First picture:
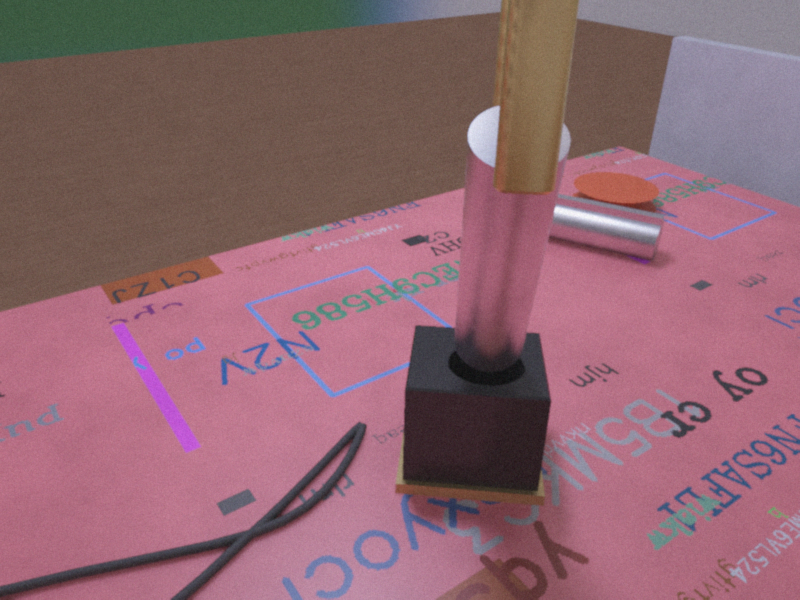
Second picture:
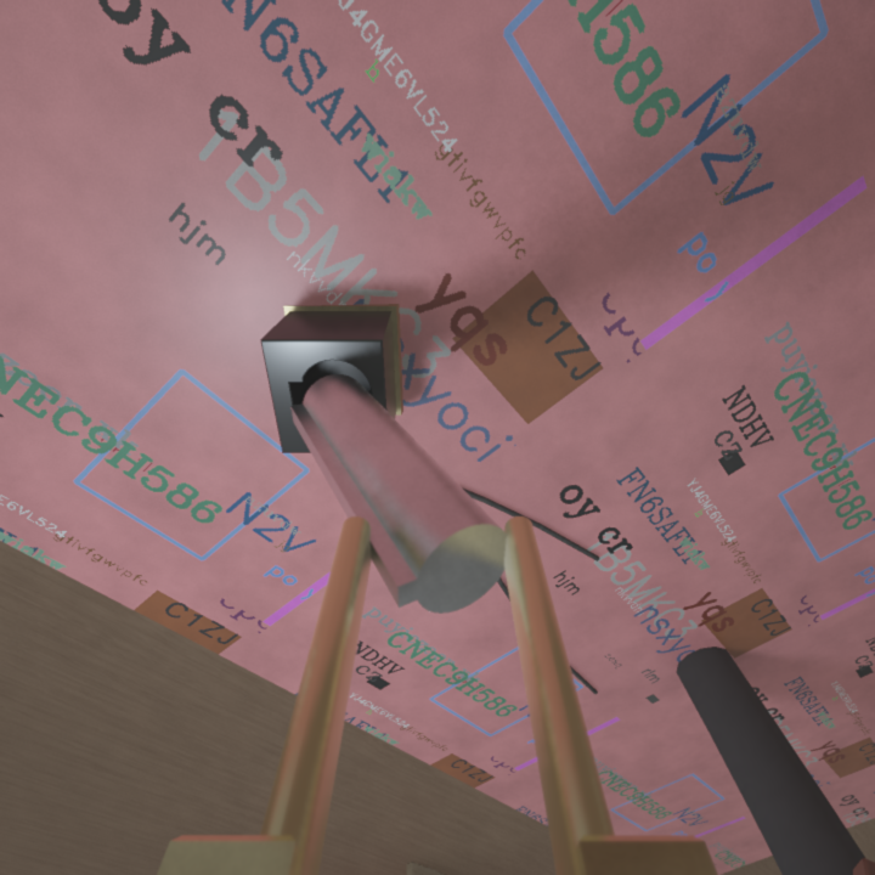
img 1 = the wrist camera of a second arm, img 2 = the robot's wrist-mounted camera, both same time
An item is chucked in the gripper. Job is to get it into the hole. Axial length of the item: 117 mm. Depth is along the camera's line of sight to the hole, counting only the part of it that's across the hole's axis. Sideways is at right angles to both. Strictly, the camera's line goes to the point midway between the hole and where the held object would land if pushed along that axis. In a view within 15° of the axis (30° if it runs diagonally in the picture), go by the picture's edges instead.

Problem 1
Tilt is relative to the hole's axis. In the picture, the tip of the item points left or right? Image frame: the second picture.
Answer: left
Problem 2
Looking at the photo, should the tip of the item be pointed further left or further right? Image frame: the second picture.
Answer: It should be pointed further right.
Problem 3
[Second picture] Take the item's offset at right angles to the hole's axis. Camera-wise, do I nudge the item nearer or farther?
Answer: farther
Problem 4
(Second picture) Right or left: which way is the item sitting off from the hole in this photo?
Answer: right
